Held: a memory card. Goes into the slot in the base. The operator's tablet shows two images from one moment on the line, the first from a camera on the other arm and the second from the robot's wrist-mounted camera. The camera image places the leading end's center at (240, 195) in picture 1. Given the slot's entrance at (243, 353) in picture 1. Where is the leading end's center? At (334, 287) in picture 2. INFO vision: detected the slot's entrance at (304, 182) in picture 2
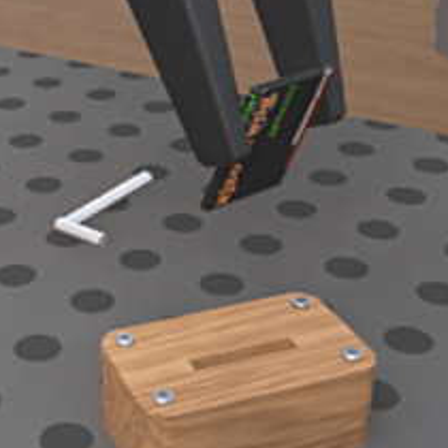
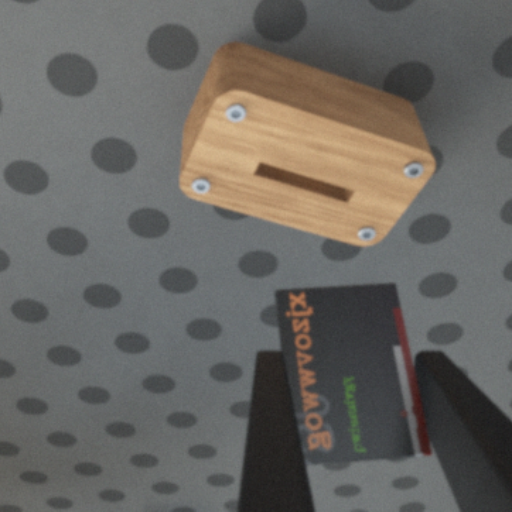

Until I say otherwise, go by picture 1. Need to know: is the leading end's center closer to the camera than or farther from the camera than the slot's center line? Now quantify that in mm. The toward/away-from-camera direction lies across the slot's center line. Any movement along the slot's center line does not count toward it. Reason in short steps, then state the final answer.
Picture 1: leading end at (240, 195), slot at (243, 353)
Picture 2: leading end at (334, 287), slot at (304, 182)
Let g be the gap along the axis, d the offset away from picture 1's camera, and s the offset to the right in picture 1
s ≈ -2.5 mm
In picture 1 it looks 34.1 mm out along the axis: 0.82 g + 0.57 d = 34.1
In picture 2 it looks 2.8 mm across the axis (right is positive): 0.87 d + 0.5 s = 2.8
Solving: g = 38.3 mm, d = 4.7 mm
Final answer: 4.7 mm farther
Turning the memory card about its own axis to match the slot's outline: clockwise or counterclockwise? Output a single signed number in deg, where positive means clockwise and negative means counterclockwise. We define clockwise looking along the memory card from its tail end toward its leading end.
21
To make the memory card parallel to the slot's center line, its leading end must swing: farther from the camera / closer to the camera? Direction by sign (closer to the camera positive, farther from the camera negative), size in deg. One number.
10
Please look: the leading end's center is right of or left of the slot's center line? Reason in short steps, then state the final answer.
Leading end at (240, 195), slot at (243, 353)
Gap along the axis ≈ 38.4 mm
Pushed straight in, it lands at (233, 341)
Its miss has a component of 10.9 px left
Scale that way ≈ 4.37 px/mm
Offset = 10.9 / 4.37 = 2.5 mm
Final answer: Left
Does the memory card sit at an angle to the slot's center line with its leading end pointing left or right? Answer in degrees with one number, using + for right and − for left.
-17
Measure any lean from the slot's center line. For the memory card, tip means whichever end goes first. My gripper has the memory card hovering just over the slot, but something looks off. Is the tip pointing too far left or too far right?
Too far left.
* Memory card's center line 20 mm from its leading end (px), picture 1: (273, 124)
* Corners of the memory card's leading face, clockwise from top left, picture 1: (199, 206), (272, 179), (279, 185), (205, 213)
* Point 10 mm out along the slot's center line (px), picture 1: (245, 317)
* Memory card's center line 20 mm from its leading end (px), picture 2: (351, 390)
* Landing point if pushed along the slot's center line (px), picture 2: (314, 167)
